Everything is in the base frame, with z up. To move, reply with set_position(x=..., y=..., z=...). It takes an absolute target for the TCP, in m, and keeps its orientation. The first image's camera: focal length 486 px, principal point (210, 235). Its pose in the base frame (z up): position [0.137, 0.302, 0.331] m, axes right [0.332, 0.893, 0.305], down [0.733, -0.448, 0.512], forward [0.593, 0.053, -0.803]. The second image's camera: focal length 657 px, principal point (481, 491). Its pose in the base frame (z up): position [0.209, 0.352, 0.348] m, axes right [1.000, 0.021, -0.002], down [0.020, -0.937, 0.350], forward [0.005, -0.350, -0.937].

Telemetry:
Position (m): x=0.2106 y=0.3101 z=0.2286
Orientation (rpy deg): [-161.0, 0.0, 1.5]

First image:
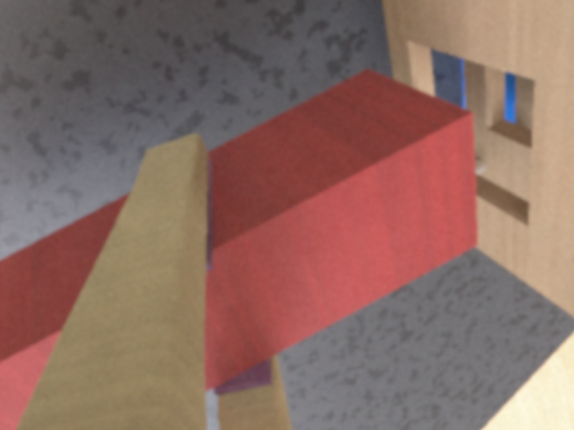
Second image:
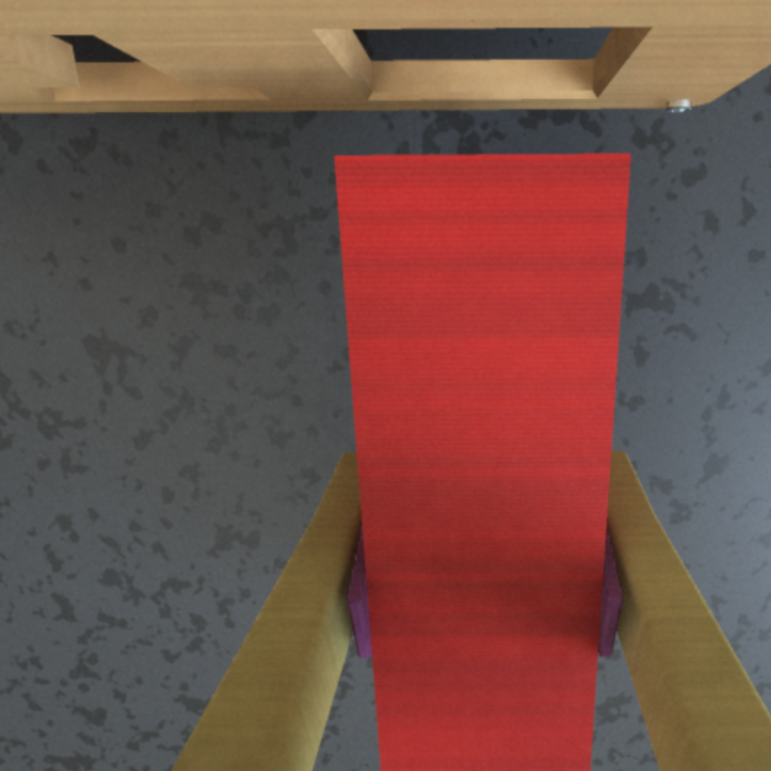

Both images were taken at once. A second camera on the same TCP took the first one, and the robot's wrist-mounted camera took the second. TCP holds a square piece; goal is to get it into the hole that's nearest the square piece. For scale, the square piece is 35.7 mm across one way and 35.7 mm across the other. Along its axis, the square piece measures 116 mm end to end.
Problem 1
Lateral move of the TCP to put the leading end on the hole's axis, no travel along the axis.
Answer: set_position(x=0.2107, y=0.3101, z=0.2286)
